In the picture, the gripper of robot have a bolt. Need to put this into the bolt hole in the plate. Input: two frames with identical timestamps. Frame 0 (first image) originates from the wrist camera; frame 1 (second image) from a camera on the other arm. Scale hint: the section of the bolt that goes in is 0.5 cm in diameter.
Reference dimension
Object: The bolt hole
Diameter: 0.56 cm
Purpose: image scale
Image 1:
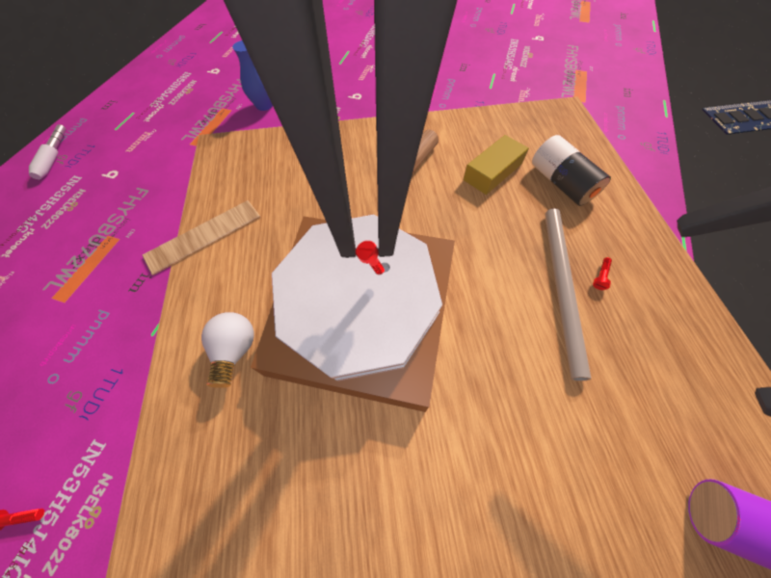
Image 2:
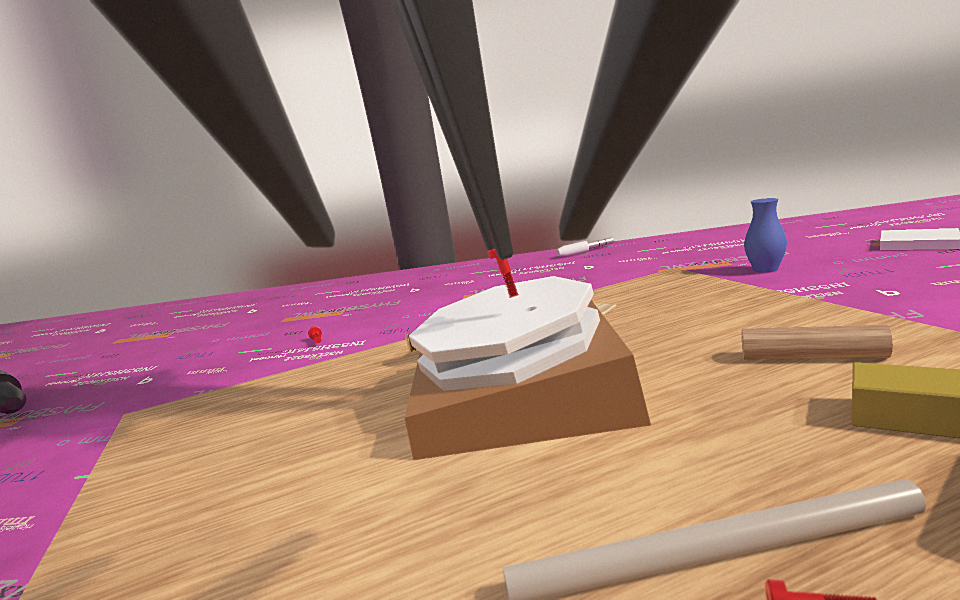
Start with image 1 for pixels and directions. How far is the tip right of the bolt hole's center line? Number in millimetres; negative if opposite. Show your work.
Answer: Tip at (379, 270), bolt hole at (384, 267)
Gap along the axis ≈ 7.4 mm
Pushed straight in, it lands at (380, 276)
Its miss has a component of 5.1 px left
Scale that way ≈ 1.97 px/mm
Offset = 5.1 / 1.97 = 2.6 mm
=> -2.6
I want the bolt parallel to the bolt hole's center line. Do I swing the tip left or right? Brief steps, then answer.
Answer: Tip at (379, 270)
20 mm back along its center line: (367, 252)
If it were straight, that would be at (376, 251)
The difference has a component of 9.5 px left
At about 2.35 px/mm, that's 9.5 / 2.35 = 4.0 mm
Its rear end leans asin(4.0 / 20) = 12° that way, so its tip points right
=> left
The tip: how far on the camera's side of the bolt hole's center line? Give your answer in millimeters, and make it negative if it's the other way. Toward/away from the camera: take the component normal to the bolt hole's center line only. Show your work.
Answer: Image 1: tip at (379, 270), bolt hole at (384, 267)
Image 2: tip at (514, 296), bolt hole at (530, 309)
Let g be the gap along the axis, d the offset away from image 1's camera, and s the offset to the right in image 1
s ≈ -2.6 mm
In image 1 it looks -1.4 mm out along the axis: 0.42 g + 0.91 d + 0.02 s = -1.4
In image 2 it looks 7.3 mm out along the axis: 0.95 g + 0.1 d - 0.28 s = 7.3
Solving: g = 7.4 mm, d = -4.9 mm
=> +4.9
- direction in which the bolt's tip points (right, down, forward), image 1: [0.24, 0.34, 0.91]
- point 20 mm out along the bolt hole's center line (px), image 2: (518, 266)
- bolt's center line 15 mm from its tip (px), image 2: (503, 264)
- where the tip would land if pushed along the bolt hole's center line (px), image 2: (518, 311)
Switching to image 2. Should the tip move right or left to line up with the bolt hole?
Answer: right
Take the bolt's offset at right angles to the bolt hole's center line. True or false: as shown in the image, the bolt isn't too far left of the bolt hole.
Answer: False
